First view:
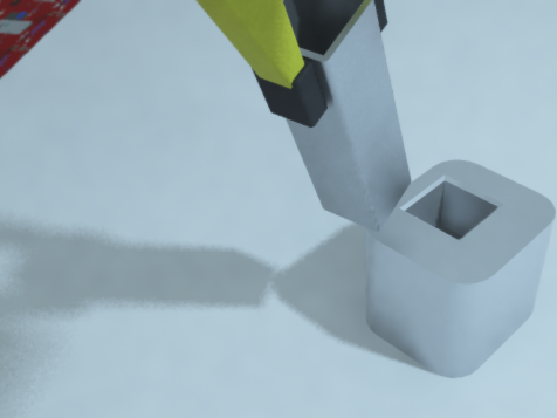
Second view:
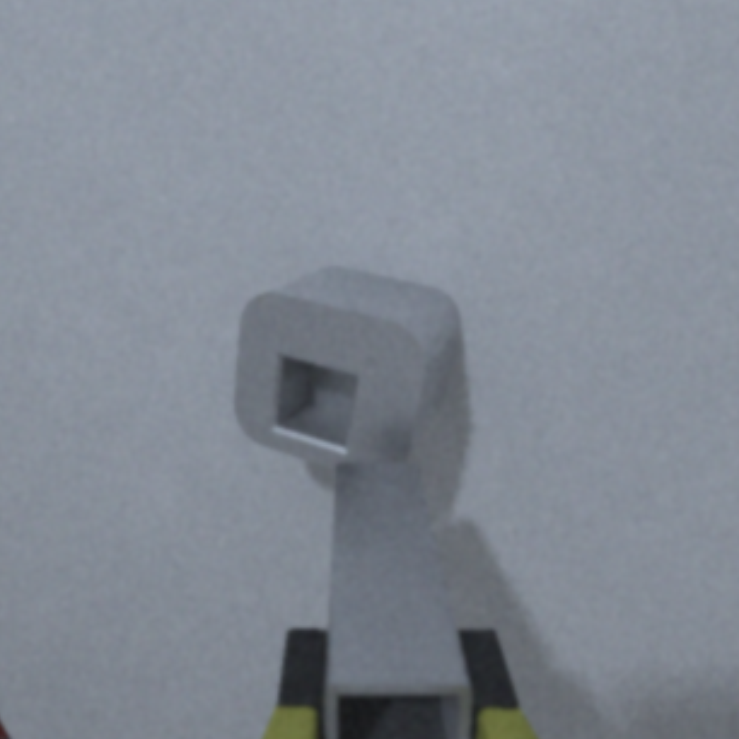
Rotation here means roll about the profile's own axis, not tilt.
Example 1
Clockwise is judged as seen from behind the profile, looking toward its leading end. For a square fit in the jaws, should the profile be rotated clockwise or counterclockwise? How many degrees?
0.0°
